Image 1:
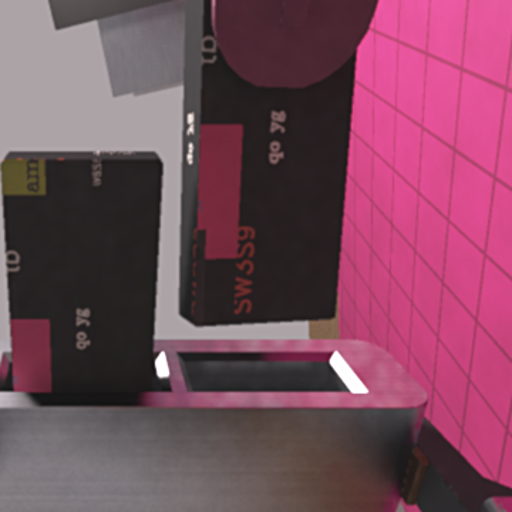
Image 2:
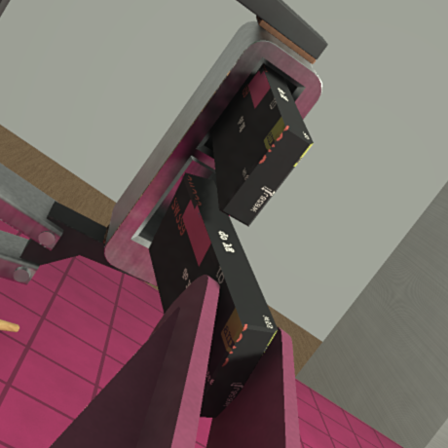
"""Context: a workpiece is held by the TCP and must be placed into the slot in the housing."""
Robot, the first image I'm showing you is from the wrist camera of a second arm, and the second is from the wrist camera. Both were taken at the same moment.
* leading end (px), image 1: (255,318)
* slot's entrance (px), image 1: (266,370)
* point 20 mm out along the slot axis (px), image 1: (281,267)
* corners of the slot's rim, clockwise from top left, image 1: (184,355), (331,355), (356,387), (194,387)
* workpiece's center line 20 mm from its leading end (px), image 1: (261,198)
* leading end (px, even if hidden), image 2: (180,213)
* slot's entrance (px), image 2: (182,210)
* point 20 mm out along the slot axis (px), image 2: (182,246)
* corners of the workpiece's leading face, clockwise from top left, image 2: (186,173), (210,180), (174,251), (150,246)
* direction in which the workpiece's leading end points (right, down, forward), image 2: [-0.37, -0.52, 0.76]
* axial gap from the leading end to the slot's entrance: 12.1 mm
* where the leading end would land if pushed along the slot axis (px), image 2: (180,193)
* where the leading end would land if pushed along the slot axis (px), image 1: (247,380)
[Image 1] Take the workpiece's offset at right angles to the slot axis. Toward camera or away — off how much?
4.5 mm toward the camera.
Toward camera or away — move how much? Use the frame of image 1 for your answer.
4.5 mm away from the camera.
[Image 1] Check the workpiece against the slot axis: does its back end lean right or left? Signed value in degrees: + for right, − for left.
-4.4
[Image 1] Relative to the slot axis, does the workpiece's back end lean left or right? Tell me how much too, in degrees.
4.4° left
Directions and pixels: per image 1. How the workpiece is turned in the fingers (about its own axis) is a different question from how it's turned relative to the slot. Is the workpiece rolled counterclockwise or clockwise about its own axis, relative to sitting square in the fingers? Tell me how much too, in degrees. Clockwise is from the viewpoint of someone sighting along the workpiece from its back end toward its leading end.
15.5° counterclockwise
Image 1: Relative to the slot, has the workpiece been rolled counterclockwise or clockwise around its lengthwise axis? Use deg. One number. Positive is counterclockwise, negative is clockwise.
+9.9
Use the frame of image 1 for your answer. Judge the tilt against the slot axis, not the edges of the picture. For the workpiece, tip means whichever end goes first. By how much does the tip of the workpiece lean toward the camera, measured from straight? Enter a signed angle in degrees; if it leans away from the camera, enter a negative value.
11.3°
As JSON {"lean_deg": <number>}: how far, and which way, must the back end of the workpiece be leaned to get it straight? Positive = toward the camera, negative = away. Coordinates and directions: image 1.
{"lean_deg": 11.3}
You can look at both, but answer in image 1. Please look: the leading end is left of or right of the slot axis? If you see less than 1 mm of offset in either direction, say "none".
left
